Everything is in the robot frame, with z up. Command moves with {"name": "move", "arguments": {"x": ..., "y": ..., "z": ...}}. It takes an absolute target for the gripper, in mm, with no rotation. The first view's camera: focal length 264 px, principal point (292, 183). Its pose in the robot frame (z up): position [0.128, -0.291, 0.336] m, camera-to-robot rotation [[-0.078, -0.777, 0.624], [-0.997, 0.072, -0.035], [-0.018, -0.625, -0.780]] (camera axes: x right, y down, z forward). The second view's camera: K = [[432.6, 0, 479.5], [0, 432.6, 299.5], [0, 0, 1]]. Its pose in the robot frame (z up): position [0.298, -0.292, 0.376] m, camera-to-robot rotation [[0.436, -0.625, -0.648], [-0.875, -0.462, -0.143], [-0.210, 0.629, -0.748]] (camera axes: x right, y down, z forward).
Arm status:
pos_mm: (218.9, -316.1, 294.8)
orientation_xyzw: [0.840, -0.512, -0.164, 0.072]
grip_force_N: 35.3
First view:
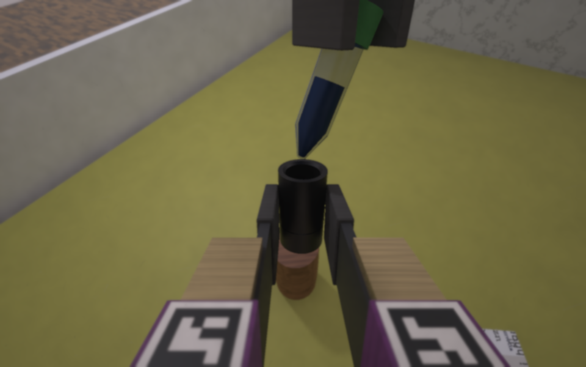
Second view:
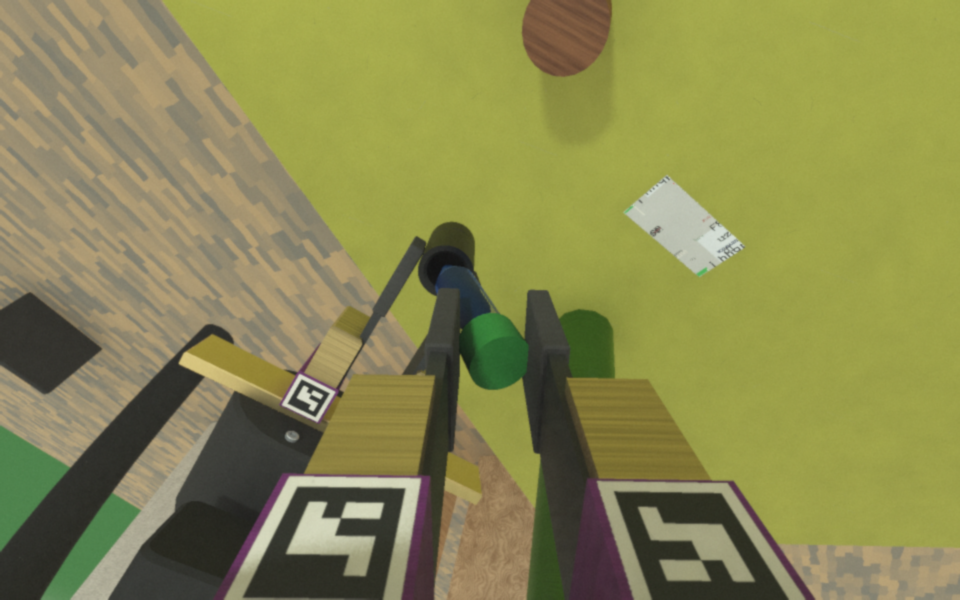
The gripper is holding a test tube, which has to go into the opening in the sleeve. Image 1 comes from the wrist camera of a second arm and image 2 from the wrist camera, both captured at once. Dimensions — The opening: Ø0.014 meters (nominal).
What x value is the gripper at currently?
218.9 mm
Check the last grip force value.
35.3 N
